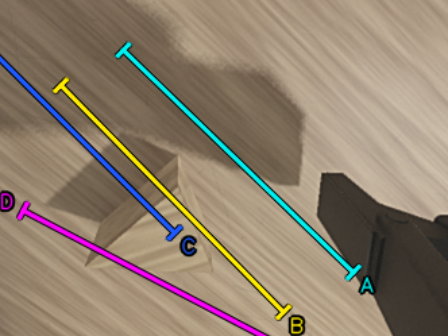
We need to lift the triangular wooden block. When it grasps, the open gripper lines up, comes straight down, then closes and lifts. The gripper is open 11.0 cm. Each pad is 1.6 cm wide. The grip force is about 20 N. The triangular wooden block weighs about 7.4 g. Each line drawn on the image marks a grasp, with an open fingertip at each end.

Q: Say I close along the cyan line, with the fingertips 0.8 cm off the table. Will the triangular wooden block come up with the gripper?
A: No.
